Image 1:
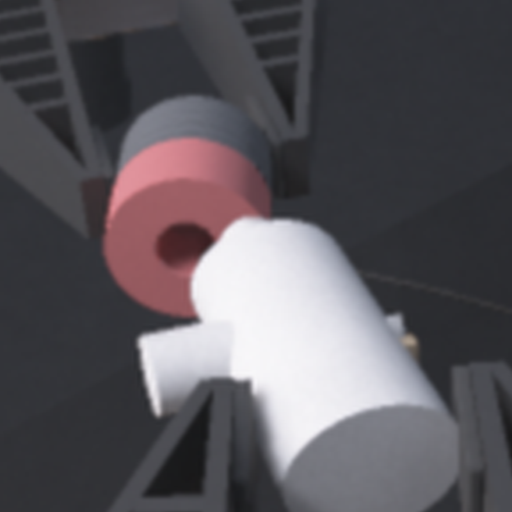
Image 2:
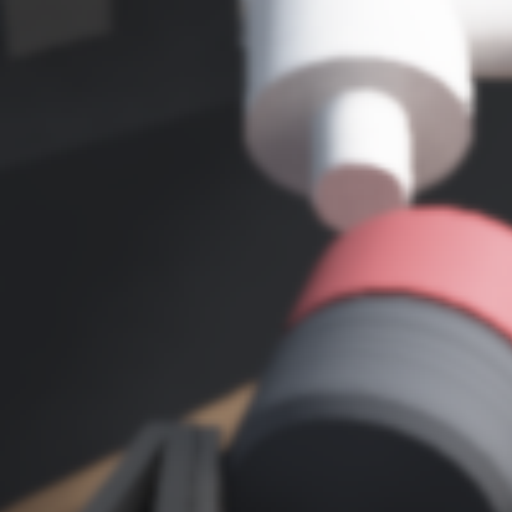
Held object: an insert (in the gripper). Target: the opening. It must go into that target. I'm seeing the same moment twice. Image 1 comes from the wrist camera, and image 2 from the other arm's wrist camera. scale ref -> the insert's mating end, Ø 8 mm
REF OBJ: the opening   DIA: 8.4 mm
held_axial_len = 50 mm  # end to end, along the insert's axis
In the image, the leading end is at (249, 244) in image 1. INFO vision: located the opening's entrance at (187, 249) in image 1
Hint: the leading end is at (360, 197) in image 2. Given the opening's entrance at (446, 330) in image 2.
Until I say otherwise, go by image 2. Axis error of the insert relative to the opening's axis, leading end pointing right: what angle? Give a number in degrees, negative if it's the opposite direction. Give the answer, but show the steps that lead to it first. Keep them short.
Leading end at (360, 197)
20 mm back along its center line: (356, 60)
If it were straight, that would be at (420, 78)
The difference has a component of 65.8 px left
At about 11.22 px/mm, that's 65.8 / 11.22 = 5.9 mm
Its tail end leans asin(5.9 / 20) = 17° that way, so its leading end points right
Answer: 17
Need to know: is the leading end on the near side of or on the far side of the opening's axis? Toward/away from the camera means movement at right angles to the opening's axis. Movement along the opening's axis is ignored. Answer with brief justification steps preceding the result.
Image 2: leading end at (360, 197), opening at (446, 330)
Image 1: leading end at (249, 244), opening at (187, 249)
Let g be the gap along the axis, d the offset away from image 2's camera, and s the offset to the right in image 2
s ≈ -10.6 mm
In image 2 it looks 7.4 mm out along the axis: 0.63 g - 0.78 d - 0.04 s = 7.4
In image 1 it looks -1.5 mm out along the axis: 0.57 g + 0.7 d + 0.43 s = -1.5
Solving: g = 8.2 mm, d = -2.3 mm
Answer: Near side
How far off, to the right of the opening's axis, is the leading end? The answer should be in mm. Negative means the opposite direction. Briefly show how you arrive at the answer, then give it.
Leading end at (360, 197), opening at (446, 330)
Gap along the axis ≈ 8.3 mm
Pushed straight in, it lands at (332, 253)
Its miss has a component of 135.4 px left
Scale that way ≈ 12.8 px/mm
Offset = 135.4 / 12.8 = 10.6 mm
Answer: -10.6
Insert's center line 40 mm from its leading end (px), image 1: (345, 416)
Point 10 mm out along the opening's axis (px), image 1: (182, 292)
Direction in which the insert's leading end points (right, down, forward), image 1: [-0.32, -0.43, 0.84]
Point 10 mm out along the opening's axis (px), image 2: (474, 260)
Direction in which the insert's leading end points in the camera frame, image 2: [0.04, 0.59, -0.80]
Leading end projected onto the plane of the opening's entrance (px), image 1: (250, 209)
